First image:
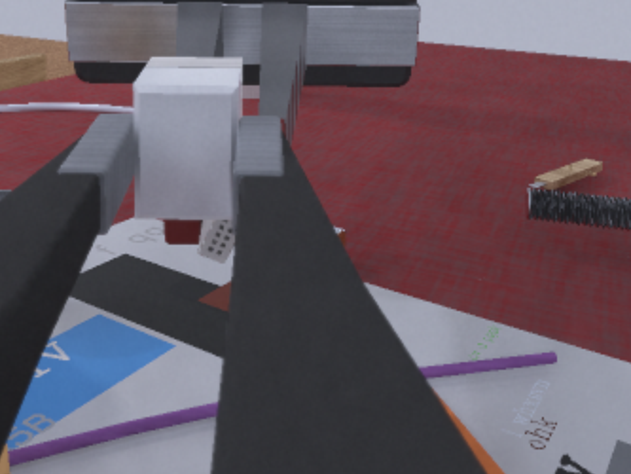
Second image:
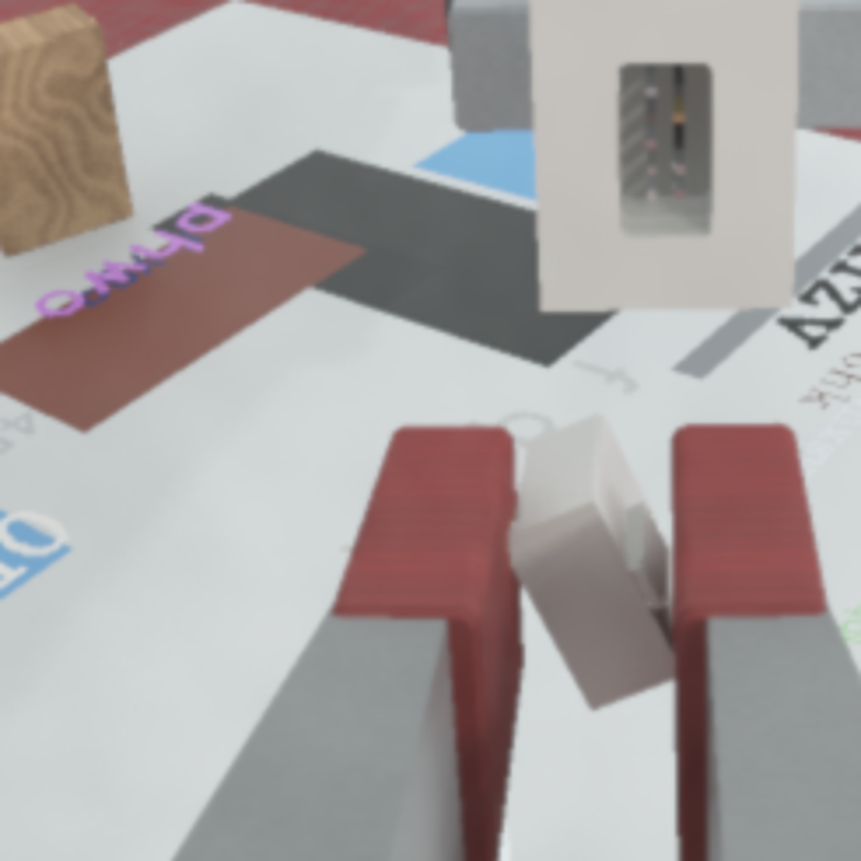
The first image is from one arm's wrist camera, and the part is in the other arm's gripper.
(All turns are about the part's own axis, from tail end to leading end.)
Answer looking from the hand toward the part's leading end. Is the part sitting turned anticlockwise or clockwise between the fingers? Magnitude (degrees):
anticlockwise, 24°

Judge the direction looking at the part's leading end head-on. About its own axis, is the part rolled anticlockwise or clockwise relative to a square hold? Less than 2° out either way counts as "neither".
clockwise

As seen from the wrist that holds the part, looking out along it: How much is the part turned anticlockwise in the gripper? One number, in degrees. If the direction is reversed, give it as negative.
+24

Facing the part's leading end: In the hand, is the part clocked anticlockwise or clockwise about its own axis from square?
clockwise
